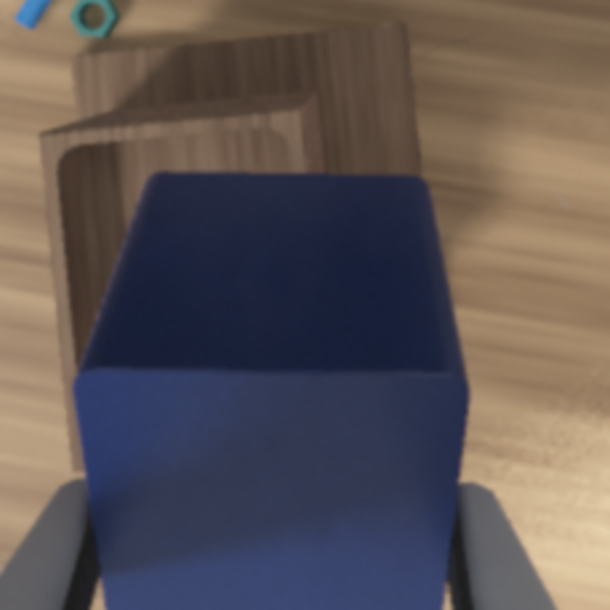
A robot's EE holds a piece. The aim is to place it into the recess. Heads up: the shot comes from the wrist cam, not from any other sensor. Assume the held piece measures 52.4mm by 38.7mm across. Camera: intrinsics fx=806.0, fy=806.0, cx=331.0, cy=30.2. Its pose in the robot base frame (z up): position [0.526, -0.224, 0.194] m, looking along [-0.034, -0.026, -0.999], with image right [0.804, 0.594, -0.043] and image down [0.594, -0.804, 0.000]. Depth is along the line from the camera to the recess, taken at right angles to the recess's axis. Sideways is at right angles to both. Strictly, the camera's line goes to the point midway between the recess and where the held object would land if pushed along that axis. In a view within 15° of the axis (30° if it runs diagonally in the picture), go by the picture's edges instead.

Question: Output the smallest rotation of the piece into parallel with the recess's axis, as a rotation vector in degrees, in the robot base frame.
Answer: [-18, -16, 0]
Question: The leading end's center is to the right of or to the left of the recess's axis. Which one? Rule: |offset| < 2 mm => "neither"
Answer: right
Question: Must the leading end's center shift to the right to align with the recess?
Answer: no
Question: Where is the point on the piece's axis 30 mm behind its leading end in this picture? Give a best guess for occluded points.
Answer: [275, 518]
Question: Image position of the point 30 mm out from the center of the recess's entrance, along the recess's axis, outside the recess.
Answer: [138, 360]
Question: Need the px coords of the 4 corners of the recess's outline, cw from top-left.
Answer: [53, 147], [288, 124], [319, 439], [84, 458]
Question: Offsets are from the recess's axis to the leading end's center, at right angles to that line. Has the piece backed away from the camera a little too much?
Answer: No
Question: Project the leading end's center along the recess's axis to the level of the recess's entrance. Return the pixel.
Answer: [301, 270]
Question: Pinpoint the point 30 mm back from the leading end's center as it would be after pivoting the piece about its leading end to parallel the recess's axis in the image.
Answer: [261, 421]
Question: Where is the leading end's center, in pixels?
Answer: [287, 322]
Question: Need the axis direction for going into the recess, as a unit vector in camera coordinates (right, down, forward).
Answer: [0.04, 0.00, 1.00]
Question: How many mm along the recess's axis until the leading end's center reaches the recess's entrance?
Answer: 25.8 mm
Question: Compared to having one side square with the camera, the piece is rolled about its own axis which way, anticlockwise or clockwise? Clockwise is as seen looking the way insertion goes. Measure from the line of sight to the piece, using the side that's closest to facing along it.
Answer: anticlockwise
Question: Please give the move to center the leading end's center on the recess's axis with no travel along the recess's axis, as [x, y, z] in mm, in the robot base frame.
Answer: [-14.3, -15.9, 0.0]
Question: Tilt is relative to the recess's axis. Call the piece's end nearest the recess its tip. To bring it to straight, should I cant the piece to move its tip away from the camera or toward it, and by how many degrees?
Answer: Tip away from the camera, 21°
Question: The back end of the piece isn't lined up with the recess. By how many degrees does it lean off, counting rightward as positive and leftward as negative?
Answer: +13°
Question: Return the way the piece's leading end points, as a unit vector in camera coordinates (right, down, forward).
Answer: [0.00, -0.41, 0.91]
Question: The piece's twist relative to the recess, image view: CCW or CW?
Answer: CW
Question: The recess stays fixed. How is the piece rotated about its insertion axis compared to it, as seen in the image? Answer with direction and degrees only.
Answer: clockwise 7 degrees
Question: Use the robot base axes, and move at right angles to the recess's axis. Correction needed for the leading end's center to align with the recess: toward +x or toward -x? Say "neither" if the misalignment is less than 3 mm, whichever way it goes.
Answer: -x
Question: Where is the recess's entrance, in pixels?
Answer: [185, 292]
